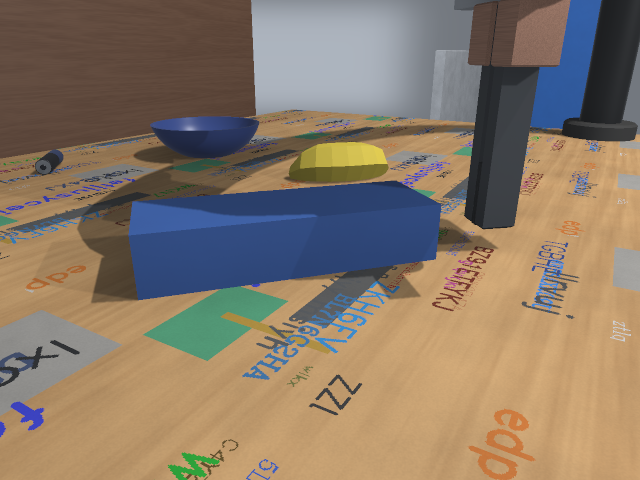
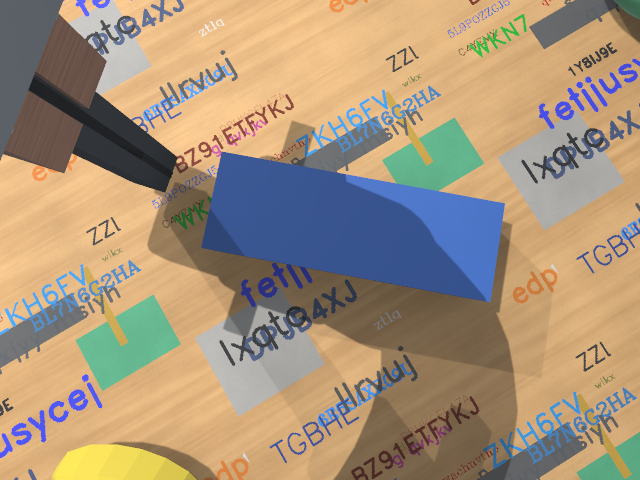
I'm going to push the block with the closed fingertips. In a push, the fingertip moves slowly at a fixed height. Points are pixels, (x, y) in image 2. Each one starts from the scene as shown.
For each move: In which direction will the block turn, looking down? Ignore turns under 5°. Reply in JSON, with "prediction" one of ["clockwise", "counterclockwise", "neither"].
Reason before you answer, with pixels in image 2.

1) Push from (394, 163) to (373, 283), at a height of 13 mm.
Center of mass: (351, 228)
Looking along the push, its line passes 19 mm left of the center of mass.
Pushing on the left turns it clockwise.
Answer: {"prediction": "clockwise"}

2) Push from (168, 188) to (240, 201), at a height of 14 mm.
Center of mass: (351, 228)
Looking along the push, its line passes 4 mm left of the center of mass.
That leaves almost no lever to turn it.
Answer: {"prediction": "neither"}

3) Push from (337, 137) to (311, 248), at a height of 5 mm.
Center of mass: (351, 228)
Looking along the push, its line passes 20 mm right of the center of mass.
Pushing on the right turns it counterclockwise.
Answer: {"prediction": "counterclockwise"}

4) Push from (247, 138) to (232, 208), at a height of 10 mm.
Center of mass: (351, 228)
Looking along the push, its line passes 71 mm right of the center of mass.
Pushing on the right turns it counterclockwise.
Answer: {"prediction": "counterclockwise"}

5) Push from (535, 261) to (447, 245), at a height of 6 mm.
Center of mass: (351, 228)
Looking along the push, its line passes 2 mm right of the center of mass.
That leaves almost no lever to turn it.
Answer: {"prediction": "neither"}
